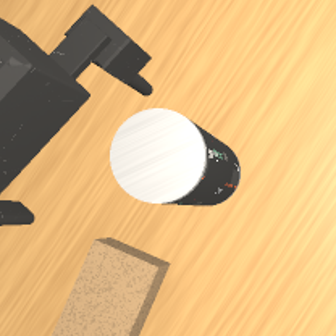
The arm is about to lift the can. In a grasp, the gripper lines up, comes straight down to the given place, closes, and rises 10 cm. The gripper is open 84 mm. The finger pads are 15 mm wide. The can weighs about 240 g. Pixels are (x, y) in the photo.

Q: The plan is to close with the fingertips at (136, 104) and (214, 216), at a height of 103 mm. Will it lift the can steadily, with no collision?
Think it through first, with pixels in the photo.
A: Way in: clear.
The fingers overlap it by 31 mm from their tips.
Width at the pads: 52 mm
Once gripped, the pads press on it head-on.
Weight: about 240 g
Center of mass: (186, 165), 2 mm horizontally from the middle of where it's gripped
The pads can hold that.
Answer: Yes.
